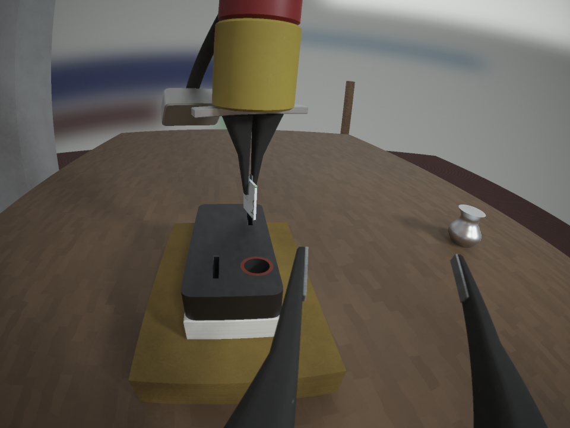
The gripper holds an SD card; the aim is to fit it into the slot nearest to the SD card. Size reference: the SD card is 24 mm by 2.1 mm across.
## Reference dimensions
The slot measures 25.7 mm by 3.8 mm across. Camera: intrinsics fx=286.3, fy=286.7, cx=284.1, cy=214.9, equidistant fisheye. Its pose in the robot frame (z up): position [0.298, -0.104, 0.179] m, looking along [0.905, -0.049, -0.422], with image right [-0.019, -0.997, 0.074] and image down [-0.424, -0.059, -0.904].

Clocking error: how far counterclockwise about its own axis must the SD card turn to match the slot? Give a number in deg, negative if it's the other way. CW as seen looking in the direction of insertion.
-19
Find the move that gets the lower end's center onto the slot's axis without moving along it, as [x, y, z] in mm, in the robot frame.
[1.8, -0.3, 0.0]
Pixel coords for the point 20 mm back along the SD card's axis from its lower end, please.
(249, 193)
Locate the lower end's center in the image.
(249, 213)
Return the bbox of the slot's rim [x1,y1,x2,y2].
[246, 212, 252, 225]
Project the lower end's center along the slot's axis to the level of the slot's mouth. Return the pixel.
(249, 219)
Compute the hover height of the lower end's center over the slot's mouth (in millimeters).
5.9
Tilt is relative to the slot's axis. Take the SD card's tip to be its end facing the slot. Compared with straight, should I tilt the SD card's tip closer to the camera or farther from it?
Closer to the camera.
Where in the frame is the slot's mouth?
(249, 218)
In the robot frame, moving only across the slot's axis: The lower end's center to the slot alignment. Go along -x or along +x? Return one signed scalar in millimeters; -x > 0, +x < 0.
-1.8
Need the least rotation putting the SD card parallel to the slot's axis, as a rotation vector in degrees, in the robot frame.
[-1, 5, 0]
